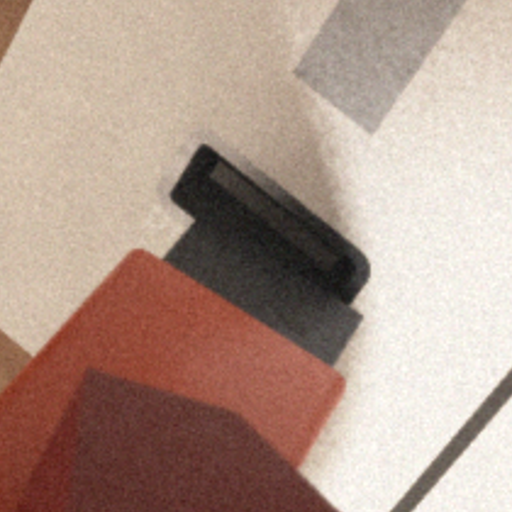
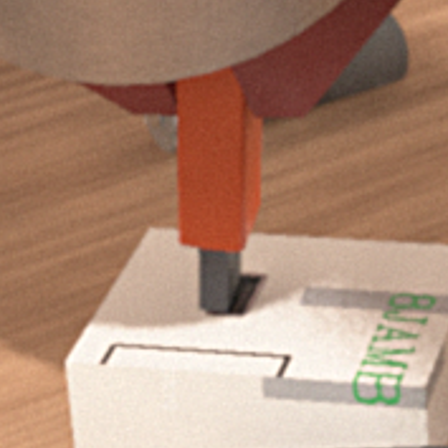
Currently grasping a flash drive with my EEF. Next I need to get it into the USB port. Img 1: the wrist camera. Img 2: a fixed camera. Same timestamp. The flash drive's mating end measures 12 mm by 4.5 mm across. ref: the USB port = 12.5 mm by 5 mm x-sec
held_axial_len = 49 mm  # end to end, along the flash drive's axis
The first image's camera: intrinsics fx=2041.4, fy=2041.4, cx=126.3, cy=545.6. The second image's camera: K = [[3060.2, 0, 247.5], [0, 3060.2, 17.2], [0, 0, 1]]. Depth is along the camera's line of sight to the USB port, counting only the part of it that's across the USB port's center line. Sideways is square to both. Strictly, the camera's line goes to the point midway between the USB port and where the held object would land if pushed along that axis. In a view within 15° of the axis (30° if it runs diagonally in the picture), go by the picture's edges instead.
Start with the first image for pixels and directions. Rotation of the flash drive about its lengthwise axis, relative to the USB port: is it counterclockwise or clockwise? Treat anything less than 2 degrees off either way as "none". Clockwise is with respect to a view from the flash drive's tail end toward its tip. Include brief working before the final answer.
Across its tip, its midline runs from (186, 238) to (349, 341)
Matched to the USB port, that would run from (189, 233) to (345, 346)
So it's rolled about 4° counterclockwise
Answer: Counterclockwise
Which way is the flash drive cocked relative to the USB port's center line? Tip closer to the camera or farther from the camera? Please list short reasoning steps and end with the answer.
If it were straight, the flash drive would be seen about 36° from end-on
It's seen about 29° from end-on
Its tail end leans 36 - 29 = 7° closer to the camera, so its tip points farther from the camera
Answer: Farther
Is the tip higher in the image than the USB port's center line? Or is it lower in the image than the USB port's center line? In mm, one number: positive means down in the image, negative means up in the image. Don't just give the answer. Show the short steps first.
Tip at (267, 289), USB port at (261, 231)
Gap along the axis ≈ 2.0 mm
Pushed straight in, it lands at (281, 276)
Its miss has a component of 46.7 px down in the image
Scale that way ≈ 15.99 px/mm
Offset = 46.7 / 15.99 = 2.9 mm
Answer: 2.9
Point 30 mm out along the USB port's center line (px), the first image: (12, 453)
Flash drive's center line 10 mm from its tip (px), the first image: (217, 358)
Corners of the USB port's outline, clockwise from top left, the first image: (202, 139), (359, 266), (319, 320), (167, 197)
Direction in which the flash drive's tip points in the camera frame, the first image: [0.35, -0.50, 0.79]
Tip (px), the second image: (220, 289)
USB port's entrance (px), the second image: (237, 294)
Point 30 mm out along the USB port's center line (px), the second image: (222, 116)
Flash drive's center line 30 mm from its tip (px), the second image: (219, 123)
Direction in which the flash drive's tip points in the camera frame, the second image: [0.00, 0.86, 0.50]
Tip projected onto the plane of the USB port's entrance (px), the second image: (221, 301)
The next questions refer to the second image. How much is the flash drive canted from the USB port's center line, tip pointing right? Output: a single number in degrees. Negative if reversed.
-4
